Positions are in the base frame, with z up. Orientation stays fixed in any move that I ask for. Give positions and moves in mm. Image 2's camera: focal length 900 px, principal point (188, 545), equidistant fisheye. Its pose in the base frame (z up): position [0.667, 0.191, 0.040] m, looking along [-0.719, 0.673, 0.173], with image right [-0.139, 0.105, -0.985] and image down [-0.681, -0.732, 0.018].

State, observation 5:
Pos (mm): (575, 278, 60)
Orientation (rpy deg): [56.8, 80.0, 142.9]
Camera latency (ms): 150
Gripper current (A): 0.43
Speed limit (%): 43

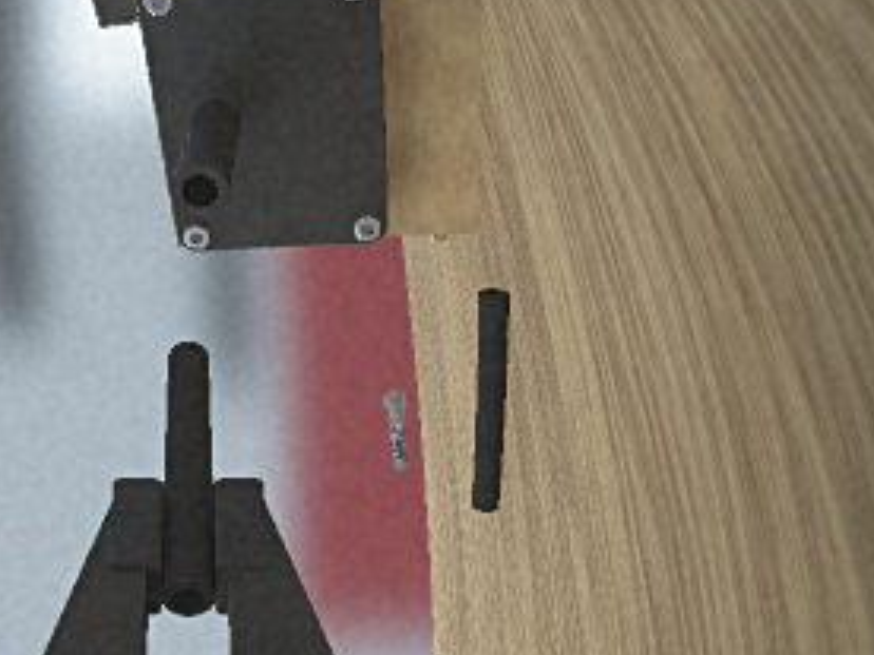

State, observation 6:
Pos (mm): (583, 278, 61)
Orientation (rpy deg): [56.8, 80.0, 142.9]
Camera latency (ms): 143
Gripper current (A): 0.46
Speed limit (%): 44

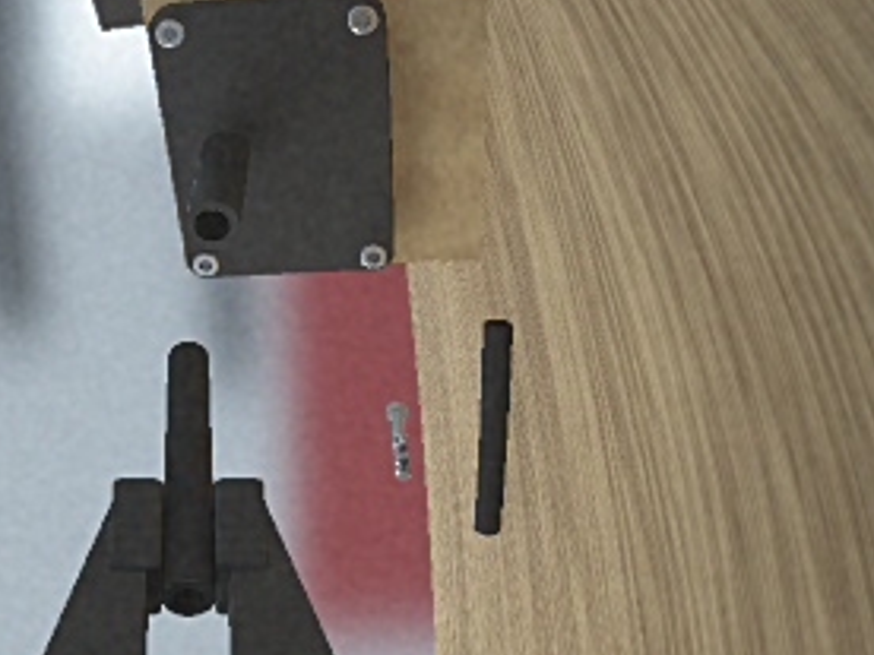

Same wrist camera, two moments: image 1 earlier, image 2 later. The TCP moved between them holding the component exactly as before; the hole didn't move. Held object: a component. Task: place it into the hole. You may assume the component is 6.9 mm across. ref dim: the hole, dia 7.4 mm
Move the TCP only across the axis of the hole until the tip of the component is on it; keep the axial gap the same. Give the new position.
(585, 278, 60)
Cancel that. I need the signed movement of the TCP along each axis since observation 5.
(8, 0, 1)
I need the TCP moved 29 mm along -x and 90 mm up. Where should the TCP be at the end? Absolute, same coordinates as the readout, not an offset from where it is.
(554, 278, 151)
